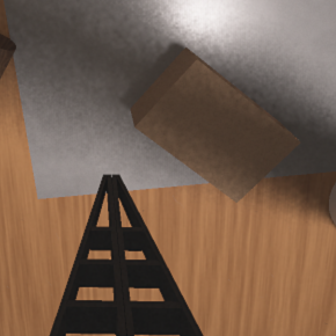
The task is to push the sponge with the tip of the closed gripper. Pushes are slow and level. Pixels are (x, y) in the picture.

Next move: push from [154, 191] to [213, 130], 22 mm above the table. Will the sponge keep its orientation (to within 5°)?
Yes
